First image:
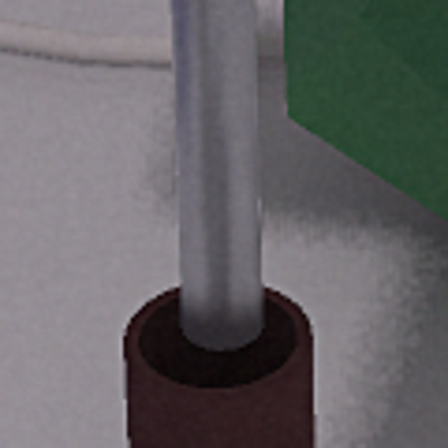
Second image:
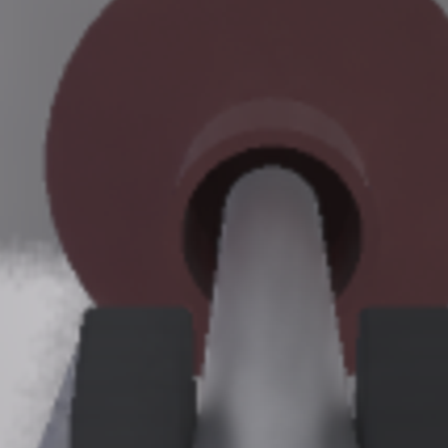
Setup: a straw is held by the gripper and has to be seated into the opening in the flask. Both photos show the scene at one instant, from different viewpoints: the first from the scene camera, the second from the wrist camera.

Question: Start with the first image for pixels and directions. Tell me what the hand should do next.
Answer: It's lined up and straight, so guide it straight in.
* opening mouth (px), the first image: (218, 337)
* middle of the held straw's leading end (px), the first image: (222, 324)
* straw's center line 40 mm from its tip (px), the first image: (214, 61)
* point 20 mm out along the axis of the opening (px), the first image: (213, 208)
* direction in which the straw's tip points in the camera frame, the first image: [0.00, 0.89, 0.45]
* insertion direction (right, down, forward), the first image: [0.01, 0.90, 0.44]
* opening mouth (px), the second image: (272, 236)
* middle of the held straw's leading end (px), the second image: (271, 213)
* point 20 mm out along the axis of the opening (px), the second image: (271, 273)
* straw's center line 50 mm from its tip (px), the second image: (273, 319)
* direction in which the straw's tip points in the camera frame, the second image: [0.00, -0.13, 0.99]
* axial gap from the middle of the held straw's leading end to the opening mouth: 0 mm
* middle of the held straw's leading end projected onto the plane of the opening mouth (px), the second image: (271, 213)
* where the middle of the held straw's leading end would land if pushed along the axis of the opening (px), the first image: (222, 325)
